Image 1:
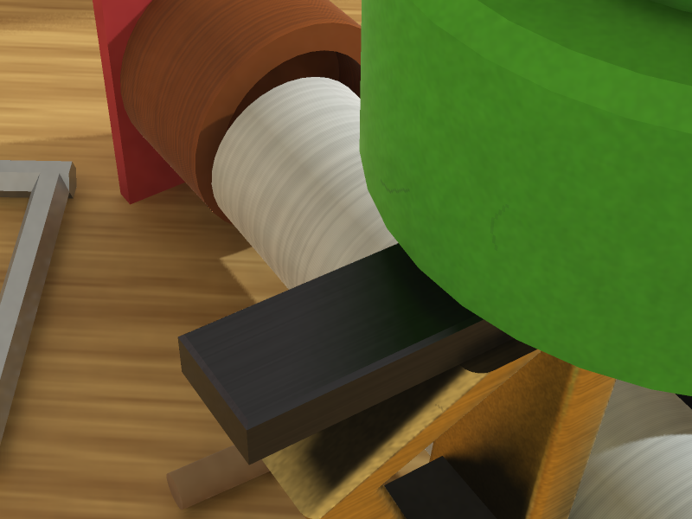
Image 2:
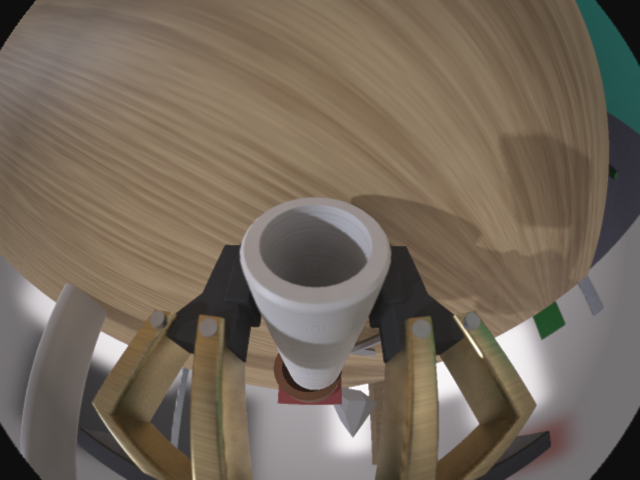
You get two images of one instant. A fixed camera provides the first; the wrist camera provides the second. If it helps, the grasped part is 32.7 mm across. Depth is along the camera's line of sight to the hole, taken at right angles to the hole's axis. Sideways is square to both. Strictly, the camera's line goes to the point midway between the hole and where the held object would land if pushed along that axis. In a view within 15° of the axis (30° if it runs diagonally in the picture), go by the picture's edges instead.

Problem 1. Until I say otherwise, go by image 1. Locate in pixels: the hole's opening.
(299, 130)
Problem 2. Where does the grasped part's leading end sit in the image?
(290, 154)
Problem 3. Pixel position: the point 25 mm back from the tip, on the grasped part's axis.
(363, 231)
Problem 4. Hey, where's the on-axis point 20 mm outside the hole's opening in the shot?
(359, 187)
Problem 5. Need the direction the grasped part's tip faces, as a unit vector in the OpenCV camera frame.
[-0.53, -0.58, 0.62]
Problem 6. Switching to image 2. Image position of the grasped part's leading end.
(314, 365)
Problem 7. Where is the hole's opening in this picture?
(307, 367)
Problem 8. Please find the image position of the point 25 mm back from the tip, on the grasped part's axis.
(314, 355)
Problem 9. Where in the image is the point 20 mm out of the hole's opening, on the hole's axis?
(305, 360)
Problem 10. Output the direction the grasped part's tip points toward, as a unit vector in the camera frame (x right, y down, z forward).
[0.00, 0.71, 0.70]
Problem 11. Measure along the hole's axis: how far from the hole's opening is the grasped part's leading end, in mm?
4.3 mm
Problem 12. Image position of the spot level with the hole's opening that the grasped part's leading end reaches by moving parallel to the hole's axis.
(315, 366)
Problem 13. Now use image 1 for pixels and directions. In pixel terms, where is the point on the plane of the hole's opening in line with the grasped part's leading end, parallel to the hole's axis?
(277, 142)
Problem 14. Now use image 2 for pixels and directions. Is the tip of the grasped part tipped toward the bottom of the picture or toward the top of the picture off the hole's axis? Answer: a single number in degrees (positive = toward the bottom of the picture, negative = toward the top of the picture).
0.1
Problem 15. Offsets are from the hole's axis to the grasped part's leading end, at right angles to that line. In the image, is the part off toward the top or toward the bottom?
Top
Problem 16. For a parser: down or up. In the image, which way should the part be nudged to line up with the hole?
down
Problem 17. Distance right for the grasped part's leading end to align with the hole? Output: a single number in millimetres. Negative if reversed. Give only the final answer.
-4.8
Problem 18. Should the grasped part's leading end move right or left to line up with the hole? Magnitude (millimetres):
4.8 mm left
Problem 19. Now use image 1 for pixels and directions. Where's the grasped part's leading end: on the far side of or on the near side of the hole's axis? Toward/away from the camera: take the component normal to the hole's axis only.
near side
